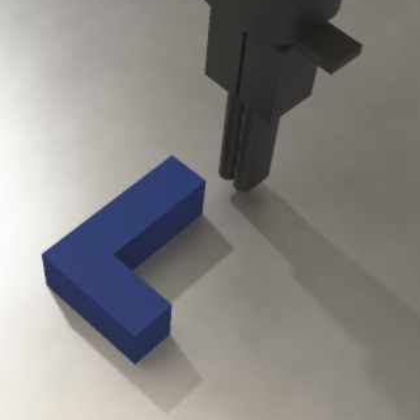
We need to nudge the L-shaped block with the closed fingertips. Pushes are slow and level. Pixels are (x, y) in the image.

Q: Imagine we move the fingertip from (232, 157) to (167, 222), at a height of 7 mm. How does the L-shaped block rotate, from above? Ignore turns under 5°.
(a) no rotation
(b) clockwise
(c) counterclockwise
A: a
